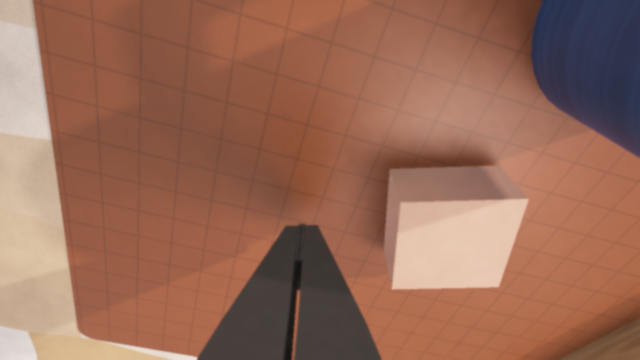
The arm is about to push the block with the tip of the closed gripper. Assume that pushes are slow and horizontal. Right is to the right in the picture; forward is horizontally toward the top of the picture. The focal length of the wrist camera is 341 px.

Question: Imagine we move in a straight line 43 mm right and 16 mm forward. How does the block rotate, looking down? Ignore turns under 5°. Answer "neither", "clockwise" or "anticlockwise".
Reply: clockwise
